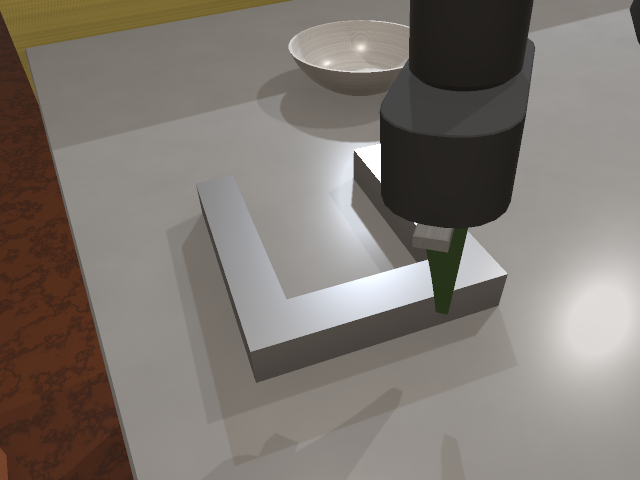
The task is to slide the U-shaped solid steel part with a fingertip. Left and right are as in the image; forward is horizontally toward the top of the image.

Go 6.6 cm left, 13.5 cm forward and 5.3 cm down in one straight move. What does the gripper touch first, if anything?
The U-shaped solid steel part
